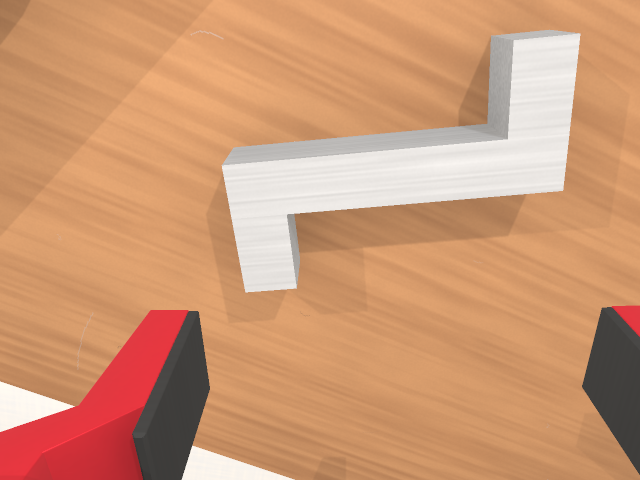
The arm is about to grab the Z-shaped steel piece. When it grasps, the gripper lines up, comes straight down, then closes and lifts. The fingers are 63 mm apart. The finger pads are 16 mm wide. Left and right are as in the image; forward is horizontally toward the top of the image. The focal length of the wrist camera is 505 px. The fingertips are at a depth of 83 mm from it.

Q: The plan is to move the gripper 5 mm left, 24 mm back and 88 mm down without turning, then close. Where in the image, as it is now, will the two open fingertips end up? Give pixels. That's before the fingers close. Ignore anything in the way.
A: (255, 248) and (439, 245)

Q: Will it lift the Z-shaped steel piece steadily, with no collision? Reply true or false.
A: false

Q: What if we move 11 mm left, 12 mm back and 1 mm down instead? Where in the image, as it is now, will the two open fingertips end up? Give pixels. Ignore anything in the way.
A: (149, 401) and (506, 400)
